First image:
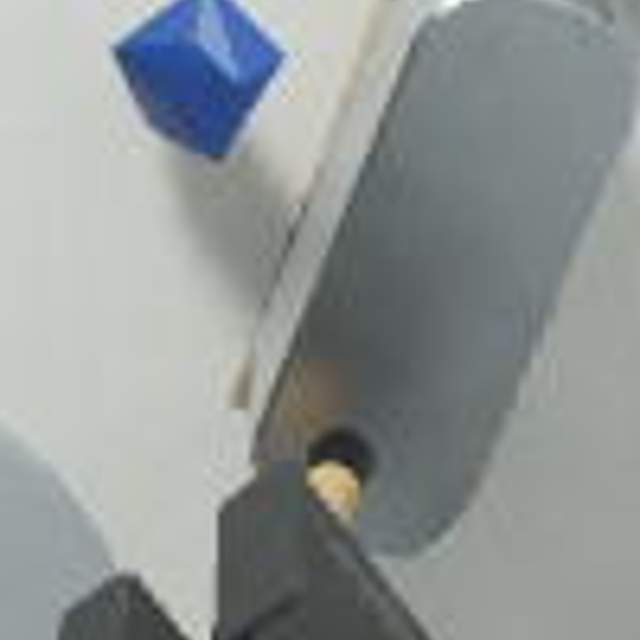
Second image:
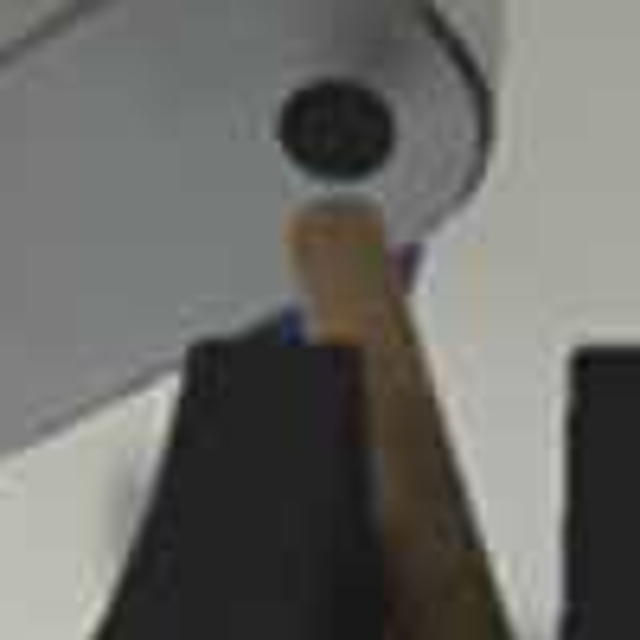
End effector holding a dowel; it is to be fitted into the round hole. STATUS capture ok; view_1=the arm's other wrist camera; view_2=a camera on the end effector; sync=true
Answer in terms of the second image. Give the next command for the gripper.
Swing the dowel's rear end 15° left, pivoting on its tip. Move the dowel 1.1 mm left and 0.8 mm towards the camera. Then guide it straight in.
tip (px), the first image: [331, 490]
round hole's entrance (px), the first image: [340, 463]
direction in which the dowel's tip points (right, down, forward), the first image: [0.24, -0.43, 0.87]
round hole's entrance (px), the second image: [337, 131]
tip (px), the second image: [336, 236]
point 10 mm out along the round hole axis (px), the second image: [320, 217]
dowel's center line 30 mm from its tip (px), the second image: [432, 575]
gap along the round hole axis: 10.6 mm
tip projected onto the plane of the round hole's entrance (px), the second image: [352, 145]
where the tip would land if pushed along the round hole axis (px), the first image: [328, 460]
